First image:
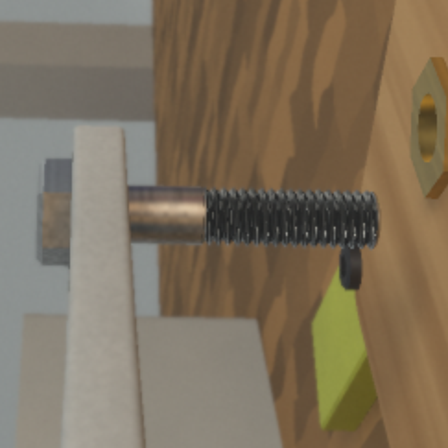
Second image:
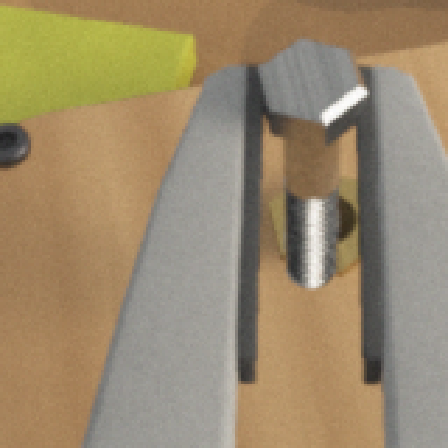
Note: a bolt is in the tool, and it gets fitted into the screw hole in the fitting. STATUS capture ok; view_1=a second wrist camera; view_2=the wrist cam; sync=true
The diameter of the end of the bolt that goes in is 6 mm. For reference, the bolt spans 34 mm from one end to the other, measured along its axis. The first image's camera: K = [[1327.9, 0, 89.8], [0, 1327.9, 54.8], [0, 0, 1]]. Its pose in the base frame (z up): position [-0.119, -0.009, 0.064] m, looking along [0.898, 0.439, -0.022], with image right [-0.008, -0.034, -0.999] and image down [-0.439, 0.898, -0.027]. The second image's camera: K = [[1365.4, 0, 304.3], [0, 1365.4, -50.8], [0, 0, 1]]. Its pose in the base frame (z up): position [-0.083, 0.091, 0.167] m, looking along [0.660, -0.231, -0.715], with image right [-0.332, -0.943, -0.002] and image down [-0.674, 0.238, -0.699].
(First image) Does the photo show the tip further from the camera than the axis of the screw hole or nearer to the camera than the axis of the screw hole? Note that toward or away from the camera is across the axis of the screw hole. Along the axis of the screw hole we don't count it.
Nearer
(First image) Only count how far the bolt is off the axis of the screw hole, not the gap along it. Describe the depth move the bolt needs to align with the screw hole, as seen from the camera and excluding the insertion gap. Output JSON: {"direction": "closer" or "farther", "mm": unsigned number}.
{"direction": "farther", "mm": 5}
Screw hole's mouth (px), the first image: [427, 128]
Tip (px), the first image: [374, 220]
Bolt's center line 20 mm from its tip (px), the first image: [175, 215]
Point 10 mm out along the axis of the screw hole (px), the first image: [332, 125]
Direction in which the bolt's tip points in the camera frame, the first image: [1.00, 0.03, 0.02]
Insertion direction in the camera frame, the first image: [1.00, 0.03, 0.02]
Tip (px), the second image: [311, 266]
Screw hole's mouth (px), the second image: [327, 218]
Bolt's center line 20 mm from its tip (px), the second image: [311, 161]
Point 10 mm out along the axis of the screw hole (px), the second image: [327, 170]
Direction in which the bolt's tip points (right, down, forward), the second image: [0.00, 0.70, 0.72]
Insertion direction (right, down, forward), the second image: [0.00, 0.70, 0.72]
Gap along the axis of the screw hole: 7 mm
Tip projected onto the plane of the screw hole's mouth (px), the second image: [311, 298]
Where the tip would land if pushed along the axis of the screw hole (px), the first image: [441, 221]
